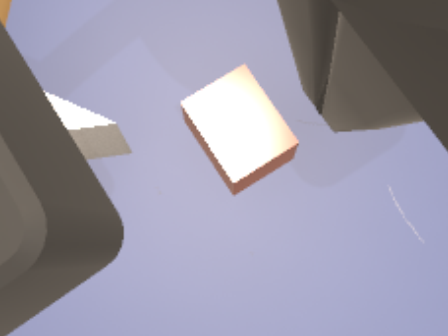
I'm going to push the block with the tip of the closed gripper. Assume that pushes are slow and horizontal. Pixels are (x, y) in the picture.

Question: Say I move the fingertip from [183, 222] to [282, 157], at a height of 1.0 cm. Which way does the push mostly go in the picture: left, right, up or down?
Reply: right

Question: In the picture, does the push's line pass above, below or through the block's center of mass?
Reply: Below it

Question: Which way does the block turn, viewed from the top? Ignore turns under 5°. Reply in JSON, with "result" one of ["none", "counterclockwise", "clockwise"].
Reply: {"result": "counterclockwise"}
